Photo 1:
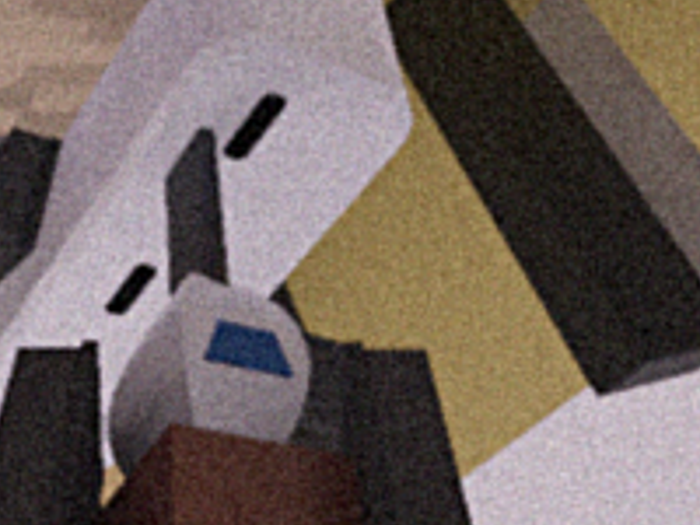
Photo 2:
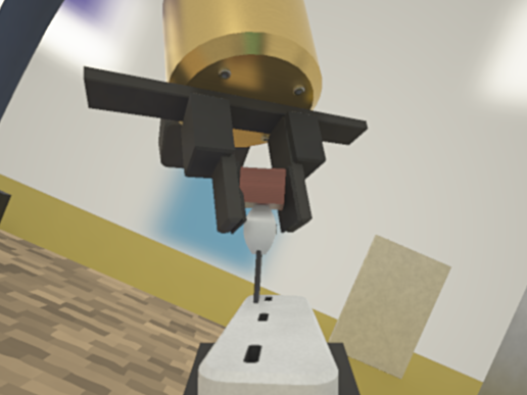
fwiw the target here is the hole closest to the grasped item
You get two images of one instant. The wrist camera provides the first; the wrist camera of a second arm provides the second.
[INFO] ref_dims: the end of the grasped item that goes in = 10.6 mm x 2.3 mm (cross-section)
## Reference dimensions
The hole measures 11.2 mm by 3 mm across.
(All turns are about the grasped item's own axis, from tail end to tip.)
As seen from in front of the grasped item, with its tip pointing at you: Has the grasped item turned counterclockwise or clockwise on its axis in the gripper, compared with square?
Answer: Counterclockwise
